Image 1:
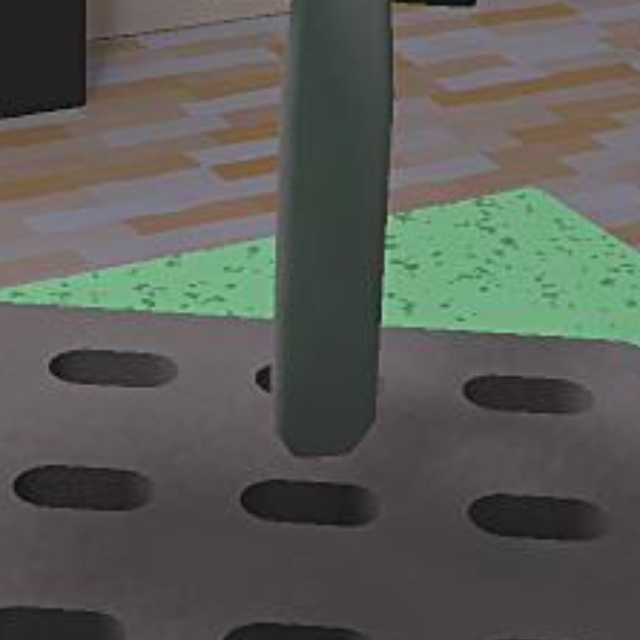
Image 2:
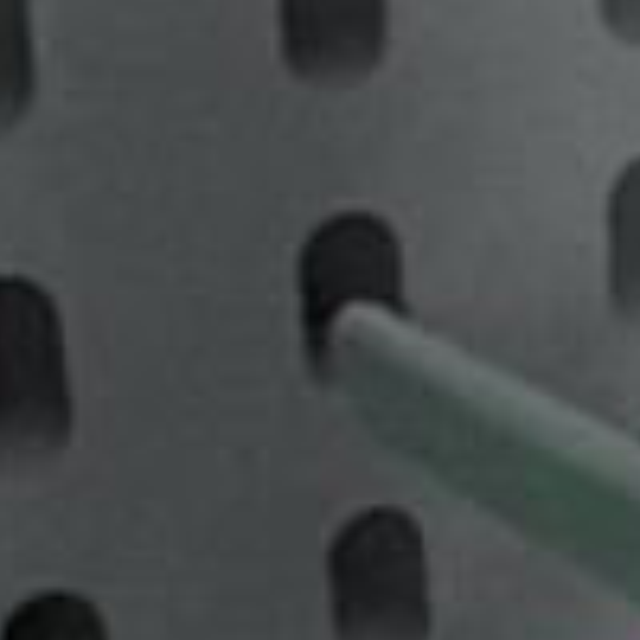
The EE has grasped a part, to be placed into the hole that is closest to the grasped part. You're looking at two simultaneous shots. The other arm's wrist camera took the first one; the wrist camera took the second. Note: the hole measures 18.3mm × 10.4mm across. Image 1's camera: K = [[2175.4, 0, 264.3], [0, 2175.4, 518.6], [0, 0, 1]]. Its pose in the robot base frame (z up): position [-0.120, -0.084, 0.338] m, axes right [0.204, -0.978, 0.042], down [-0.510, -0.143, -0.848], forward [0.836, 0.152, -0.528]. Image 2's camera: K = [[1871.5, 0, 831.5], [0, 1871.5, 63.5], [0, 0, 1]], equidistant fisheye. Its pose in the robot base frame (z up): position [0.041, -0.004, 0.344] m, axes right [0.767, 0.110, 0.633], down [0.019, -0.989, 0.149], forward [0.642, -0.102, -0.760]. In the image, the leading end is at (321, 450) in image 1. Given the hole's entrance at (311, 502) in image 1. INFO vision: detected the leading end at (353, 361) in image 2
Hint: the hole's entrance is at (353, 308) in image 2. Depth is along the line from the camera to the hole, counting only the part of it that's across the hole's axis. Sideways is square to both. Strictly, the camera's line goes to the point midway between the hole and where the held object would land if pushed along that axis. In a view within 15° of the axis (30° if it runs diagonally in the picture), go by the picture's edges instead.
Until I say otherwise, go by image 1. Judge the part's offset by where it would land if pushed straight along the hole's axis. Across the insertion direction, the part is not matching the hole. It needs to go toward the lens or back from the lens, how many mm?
Back from the lens, 5.1 mm.

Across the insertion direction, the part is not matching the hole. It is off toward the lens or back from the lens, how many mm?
Toward the lens, 5.1 mm.

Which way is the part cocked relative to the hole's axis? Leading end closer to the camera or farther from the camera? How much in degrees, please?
1 degree closer

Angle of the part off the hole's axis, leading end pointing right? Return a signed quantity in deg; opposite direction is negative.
1

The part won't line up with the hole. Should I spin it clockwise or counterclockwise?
Spin it 16° clockwise.
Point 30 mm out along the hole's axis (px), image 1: (325, 289)
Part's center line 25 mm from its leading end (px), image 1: (329, 263)
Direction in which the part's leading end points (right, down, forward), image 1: [-0.02, 0.86, 0.51]
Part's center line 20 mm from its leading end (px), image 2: (469, 429)
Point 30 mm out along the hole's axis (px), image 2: (518, 407)
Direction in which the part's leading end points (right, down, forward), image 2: [-0.65, -0.13, 0.75]
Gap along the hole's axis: 10.6 mm
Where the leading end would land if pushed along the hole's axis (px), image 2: (303, 327)
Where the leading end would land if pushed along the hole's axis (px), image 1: (316, 524)

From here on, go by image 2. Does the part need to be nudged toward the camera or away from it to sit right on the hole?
Away from it
